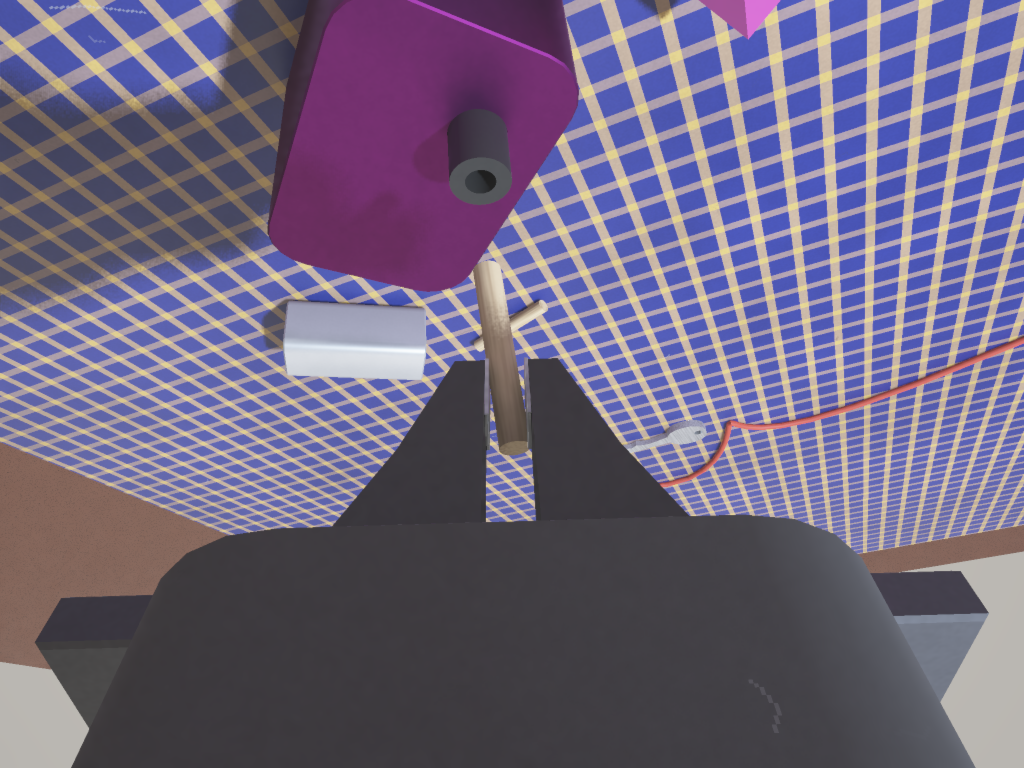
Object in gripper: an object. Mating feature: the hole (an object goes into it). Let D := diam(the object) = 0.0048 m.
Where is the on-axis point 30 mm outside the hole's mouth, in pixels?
(489, 309)
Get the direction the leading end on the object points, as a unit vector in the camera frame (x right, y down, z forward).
[-0.14, -0.85, 0.51]
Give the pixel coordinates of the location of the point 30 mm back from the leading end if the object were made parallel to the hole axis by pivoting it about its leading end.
(497, 422)
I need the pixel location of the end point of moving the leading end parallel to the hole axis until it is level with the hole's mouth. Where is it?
(480, 181)
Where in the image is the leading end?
(486, 269)
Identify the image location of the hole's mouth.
(480, 182)
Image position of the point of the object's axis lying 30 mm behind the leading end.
(511, 421)
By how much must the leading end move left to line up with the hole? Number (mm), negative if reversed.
0.0
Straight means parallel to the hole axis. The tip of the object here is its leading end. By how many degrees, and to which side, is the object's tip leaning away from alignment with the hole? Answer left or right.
4 degrees, left
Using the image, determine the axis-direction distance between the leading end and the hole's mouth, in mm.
21.5 mm
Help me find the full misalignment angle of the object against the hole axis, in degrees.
4 deg
